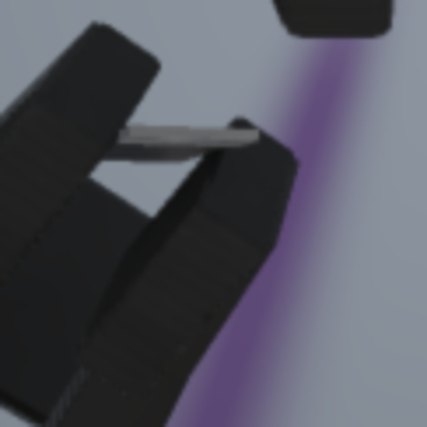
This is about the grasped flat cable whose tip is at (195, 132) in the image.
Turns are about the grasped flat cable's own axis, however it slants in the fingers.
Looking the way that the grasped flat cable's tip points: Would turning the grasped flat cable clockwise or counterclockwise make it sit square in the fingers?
Counterclockwise
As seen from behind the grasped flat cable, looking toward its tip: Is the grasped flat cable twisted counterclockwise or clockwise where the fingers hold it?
Clockwise
